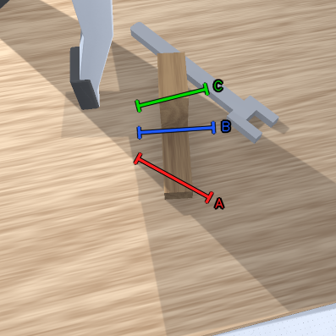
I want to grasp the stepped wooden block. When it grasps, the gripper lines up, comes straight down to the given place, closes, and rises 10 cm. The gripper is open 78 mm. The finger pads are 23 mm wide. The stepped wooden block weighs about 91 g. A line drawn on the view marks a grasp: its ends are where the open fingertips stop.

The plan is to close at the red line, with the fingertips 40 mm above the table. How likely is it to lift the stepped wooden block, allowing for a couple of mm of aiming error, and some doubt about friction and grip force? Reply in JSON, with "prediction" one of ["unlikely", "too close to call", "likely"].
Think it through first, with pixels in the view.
Open fingertips: [137, 158] and [209, 197]
Way in: clear.
Between the pads: nothing. They close 22 mm short of it.
Answer: {"prediction": "unlikely"}
